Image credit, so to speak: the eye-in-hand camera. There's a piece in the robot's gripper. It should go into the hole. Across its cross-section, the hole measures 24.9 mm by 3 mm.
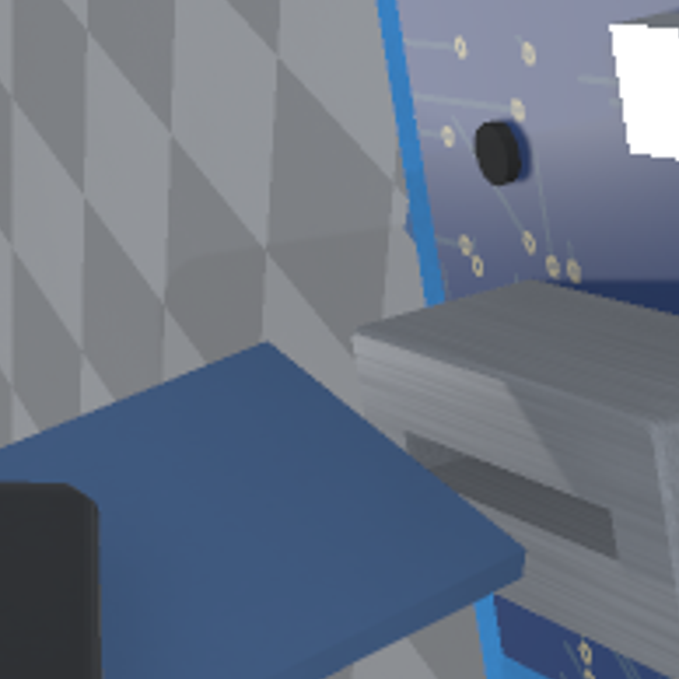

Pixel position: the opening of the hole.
[503, 490]
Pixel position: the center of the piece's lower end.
[390, 452]
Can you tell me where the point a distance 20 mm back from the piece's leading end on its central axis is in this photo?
[121, 573]
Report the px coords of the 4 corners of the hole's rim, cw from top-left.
[403, 429], [610, 509], [618, 561], [411, 474]
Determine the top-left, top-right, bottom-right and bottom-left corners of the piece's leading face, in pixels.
[269, 339], [528, 548], [524, 576], [267, 366]
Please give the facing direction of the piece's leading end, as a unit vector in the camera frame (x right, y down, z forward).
[0.79, -0.21, 0.57]
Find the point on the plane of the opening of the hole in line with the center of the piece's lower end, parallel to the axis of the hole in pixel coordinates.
[471, 428]
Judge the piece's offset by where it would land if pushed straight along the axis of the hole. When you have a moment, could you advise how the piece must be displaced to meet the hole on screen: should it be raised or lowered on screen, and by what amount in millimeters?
Lowered, 4.1 mm
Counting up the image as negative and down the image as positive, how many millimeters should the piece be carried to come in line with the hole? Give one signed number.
+4.1 mm
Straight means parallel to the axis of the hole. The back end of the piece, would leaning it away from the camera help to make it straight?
Yes
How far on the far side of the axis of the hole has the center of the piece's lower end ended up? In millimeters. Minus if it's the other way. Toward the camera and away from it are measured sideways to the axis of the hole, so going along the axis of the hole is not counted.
+1.7
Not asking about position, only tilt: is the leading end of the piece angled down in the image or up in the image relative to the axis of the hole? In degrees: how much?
Up, 6°
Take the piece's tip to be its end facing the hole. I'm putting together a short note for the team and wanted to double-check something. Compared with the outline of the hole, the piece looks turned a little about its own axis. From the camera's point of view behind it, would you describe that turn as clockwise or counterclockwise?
Clockwise
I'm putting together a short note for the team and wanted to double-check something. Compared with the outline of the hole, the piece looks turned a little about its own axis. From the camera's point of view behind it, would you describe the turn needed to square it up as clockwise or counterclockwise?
Counterclockwise
